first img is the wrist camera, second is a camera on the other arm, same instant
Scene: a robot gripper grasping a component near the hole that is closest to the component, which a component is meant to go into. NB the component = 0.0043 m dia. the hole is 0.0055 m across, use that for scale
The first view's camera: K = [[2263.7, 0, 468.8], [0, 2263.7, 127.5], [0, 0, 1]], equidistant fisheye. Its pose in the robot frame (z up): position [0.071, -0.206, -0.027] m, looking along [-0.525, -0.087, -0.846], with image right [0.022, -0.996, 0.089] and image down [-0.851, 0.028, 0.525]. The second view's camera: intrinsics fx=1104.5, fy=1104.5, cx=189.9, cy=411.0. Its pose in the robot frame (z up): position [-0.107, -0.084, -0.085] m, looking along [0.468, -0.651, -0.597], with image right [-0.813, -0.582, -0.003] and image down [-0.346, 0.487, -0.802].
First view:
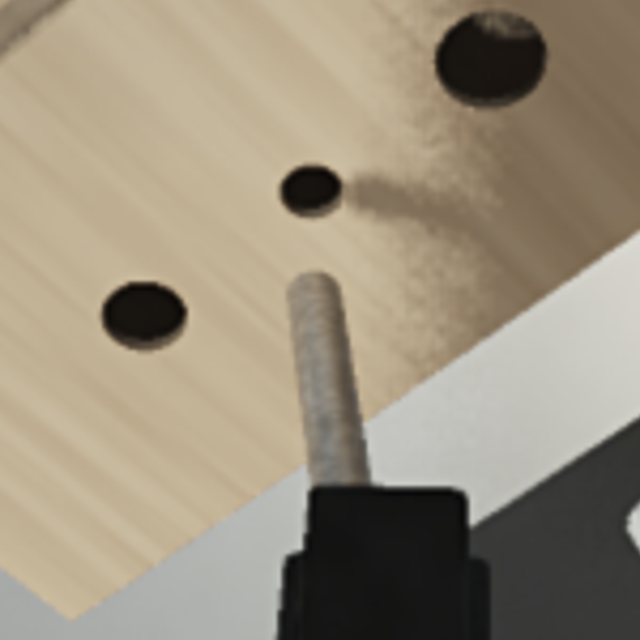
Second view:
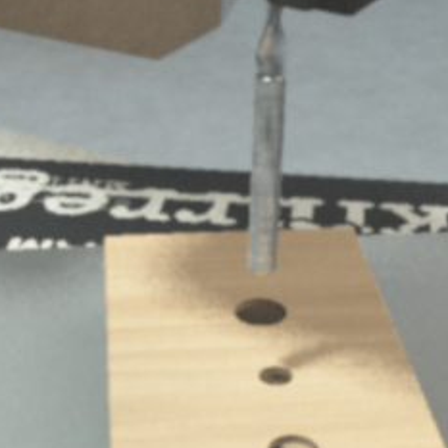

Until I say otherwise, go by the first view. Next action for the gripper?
Swing the component's tail end 3 degrees to the left, pivoting on its leading end. Shift the component 3.1 mm away from the viewer. Then guide it straight in.
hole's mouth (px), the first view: (311, 192)
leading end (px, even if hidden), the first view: (313, 291)
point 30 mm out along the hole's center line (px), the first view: (324, 417)
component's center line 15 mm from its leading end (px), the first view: (330, 409)
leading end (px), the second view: (262, 269)
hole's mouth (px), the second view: (275, 375)
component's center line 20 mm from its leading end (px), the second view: (267, 140)
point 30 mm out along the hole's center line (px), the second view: (284, 203)
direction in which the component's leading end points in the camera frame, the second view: [-0.01, 0.83, 0.55]
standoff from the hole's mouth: 18.4 mm
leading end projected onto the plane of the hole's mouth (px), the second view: (257, 370)
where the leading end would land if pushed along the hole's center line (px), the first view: (306, 161)

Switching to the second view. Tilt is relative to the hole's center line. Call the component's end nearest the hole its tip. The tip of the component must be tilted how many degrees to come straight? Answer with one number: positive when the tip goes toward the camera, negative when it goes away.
-3°

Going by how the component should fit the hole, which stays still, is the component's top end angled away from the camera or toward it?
The top end is angled 3 degrees away from the camera.
